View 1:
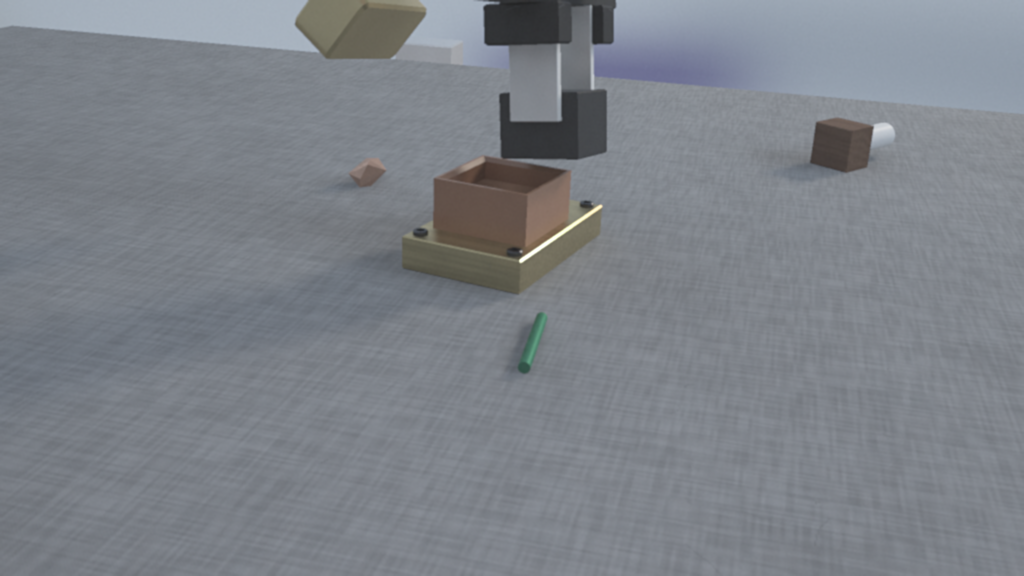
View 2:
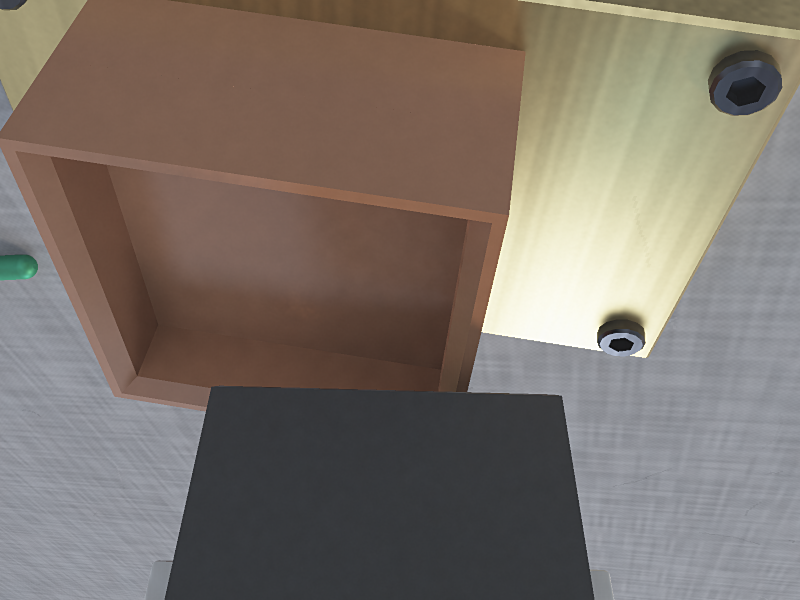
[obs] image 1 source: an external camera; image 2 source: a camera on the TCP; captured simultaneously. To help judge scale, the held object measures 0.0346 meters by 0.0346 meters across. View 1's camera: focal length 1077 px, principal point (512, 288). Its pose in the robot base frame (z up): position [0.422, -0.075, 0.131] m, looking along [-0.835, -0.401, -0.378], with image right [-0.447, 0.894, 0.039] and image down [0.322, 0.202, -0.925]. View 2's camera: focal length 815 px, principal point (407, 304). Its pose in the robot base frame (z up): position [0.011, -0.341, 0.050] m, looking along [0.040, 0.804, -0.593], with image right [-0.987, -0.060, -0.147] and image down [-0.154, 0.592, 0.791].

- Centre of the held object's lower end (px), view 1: (554, 155)
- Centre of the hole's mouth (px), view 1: (503, 173)
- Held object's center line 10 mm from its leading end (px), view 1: (554, 132)
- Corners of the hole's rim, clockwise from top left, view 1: (443, 177), (485, 157), (562, 170), (524, 192)
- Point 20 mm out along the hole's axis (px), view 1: (505, 127)
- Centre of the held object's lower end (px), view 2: (384, 480)
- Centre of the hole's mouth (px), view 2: (269, 325)
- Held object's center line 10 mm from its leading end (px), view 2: (382, 562)
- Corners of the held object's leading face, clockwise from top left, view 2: (220, 385), (553, 394), (511, 553), (253, 547)
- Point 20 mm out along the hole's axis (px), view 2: (213, 506)
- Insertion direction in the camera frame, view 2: [0.15, -0.79, 0.59]
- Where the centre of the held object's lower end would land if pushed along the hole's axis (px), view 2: (395, 423)
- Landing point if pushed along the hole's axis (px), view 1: (554, 172)

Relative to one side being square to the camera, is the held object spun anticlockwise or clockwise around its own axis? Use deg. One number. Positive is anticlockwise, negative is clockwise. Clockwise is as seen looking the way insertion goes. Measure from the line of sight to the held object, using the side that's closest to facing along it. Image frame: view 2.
0

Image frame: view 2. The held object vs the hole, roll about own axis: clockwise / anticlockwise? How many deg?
Anticlockwise, 2 degrees

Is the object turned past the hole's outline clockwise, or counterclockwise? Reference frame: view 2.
counterclockwise

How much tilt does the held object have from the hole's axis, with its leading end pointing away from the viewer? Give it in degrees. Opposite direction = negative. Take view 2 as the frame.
9

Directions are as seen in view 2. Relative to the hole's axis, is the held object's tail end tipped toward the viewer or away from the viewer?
Toward

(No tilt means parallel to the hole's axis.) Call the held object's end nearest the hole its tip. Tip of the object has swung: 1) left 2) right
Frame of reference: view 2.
1

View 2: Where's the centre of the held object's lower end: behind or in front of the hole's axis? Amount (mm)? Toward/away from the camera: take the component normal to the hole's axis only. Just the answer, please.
Behind, 14.9 mm

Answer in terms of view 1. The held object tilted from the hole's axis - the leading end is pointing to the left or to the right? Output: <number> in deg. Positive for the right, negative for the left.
4

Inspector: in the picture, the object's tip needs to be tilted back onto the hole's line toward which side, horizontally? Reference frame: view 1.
Left
